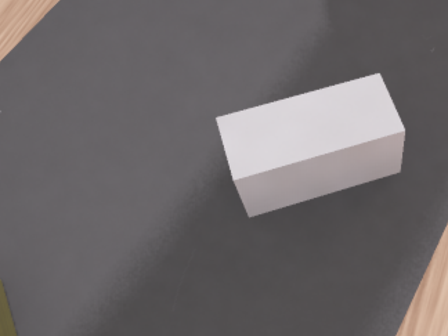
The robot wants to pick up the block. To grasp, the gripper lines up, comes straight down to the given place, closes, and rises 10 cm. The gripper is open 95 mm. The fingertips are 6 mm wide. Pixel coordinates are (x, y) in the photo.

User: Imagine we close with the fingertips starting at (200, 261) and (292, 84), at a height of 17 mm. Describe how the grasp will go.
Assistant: It slips out as the fingers close.
